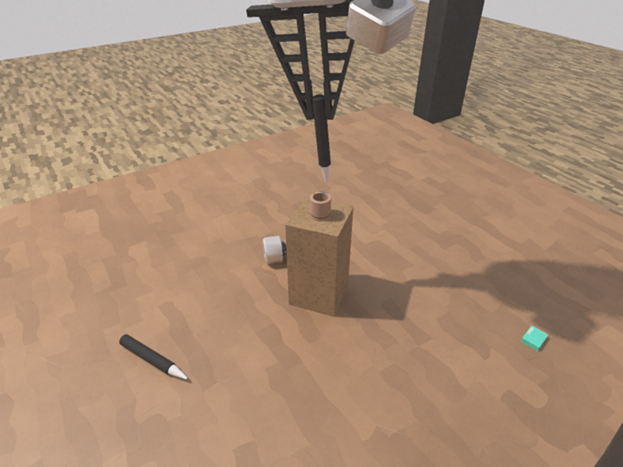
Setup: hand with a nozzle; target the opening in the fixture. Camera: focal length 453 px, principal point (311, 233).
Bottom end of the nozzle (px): (326, 181)
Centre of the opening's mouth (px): (320, 197)
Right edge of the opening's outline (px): (328, 197)
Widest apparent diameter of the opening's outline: 16 px
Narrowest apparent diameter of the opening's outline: 9 px
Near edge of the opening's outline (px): (320, 201)
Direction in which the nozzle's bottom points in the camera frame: [0.10, 0.79, 0.61]
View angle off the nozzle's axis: 59 deg
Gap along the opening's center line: 4 mm
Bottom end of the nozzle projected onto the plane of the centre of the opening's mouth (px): (326, 185)
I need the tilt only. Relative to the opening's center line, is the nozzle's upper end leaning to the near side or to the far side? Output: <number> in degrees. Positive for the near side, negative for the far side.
0
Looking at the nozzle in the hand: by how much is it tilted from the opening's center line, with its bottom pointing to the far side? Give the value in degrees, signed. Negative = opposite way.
0
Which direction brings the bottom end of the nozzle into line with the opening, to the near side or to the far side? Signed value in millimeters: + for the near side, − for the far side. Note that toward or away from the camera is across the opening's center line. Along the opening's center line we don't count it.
21
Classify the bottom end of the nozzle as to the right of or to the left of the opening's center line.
Right
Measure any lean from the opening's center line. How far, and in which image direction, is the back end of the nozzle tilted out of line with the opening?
6° to the left
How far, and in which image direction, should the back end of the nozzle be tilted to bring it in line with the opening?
6° to the right
